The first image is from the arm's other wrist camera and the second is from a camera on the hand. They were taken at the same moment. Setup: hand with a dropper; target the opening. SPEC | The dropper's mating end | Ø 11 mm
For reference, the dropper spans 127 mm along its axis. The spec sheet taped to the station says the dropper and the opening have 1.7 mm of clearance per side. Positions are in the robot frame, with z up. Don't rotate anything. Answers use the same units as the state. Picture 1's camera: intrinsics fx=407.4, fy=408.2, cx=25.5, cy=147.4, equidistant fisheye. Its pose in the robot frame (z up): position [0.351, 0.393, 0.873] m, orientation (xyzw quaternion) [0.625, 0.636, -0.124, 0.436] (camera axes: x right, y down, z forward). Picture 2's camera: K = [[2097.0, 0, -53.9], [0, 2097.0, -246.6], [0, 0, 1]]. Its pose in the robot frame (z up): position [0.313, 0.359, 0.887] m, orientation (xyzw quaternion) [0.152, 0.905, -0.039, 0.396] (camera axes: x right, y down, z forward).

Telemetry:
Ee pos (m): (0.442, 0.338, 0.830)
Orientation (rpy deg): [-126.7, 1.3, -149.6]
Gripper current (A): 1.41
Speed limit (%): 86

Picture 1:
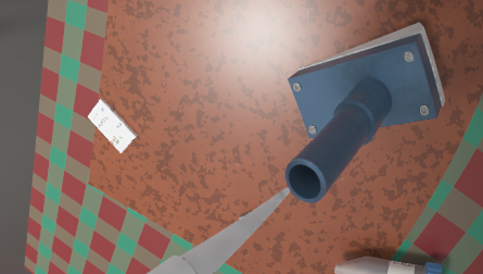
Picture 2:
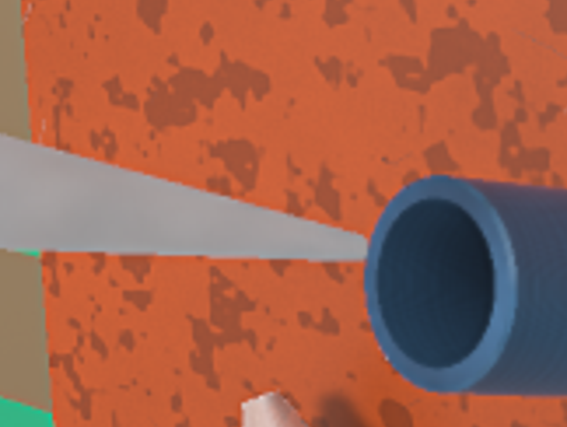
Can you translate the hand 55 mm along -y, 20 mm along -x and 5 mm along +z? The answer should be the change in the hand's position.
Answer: (-0.020, -0.055, 0.005)
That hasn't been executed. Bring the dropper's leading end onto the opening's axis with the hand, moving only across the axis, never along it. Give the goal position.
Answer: (0.443, 0.340, 0.830)
